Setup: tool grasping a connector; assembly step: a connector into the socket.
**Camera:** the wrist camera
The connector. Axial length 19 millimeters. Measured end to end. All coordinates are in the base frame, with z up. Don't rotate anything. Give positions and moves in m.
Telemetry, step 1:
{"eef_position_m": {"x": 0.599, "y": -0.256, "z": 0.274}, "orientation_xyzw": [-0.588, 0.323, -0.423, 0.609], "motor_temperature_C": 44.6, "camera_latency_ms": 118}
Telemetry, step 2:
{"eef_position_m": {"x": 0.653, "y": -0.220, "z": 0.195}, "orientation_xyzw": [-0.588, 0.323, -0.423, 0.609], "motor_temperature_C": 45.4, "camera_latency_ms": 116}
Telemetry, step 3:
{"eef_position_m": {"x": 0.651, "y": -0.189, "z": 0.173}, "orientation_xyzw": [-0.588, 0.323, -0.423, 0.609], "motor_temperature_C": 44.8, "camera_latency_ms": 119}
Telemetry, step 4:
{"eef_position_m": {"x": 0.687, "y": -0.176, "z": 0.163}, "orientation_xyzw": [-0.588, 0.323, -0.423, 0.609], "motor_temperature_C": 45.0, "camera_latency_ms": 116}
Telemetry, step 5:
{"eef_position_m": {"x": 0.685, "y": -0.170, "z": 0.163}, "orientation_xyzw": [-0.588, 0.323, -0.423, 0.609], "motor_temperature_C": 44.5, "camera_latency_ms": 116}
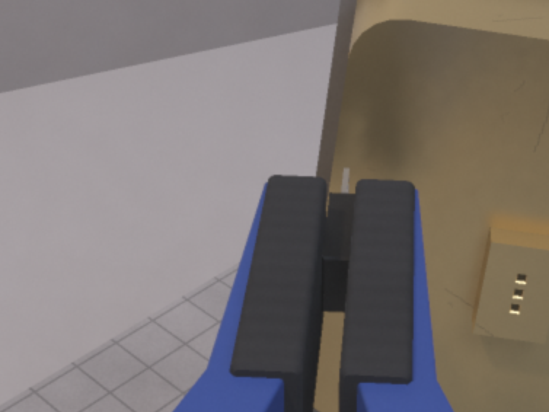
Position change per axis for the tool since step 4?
{"x": -0.002, "y": 0.006, "z": 0.000}

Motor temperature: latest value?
44.5 C

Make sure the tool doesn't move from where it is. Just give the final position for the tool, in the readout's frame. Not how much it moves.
{"x": 0.685, "y": -0.170, "z": 0.163}
